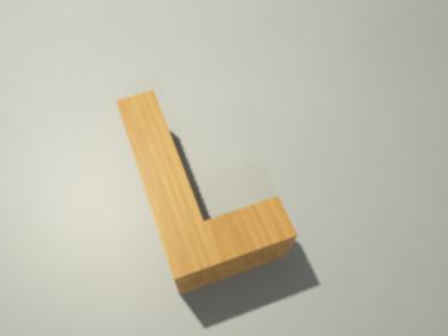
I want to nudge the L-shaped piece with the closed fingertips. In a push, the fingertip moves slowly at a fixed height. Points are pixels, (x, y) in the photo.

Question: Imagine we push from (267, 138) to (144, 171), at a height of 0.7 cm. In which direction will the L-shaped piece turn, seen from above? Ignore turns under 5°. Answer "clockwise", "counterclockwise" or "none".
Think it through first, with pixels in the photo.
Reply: In the photo, it goes mostly left.
The center of mass is at (186, 200). Projected to the push's height, it's at (187, 205).
The push's line passes above the center of mass.
Pushing left, above the center of mass, turns it counterclockwise.
Answer: counterclockwise
